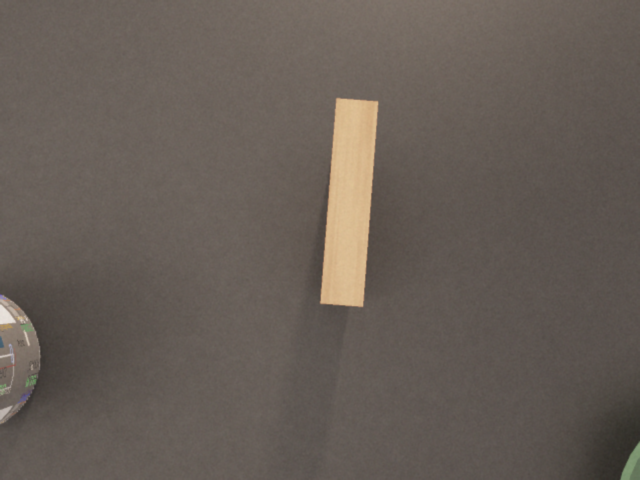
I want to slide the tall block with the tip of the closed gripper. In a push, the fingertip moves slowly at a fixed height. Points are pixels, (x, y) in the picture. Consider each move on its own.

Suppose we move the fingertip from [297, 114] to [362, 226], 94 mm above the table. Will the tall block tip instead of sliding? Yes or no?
Yes

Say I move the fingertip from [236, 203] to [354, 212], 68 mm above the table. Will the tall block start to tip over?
Yes

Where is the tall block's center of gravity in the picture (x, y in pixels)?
[344, 217]
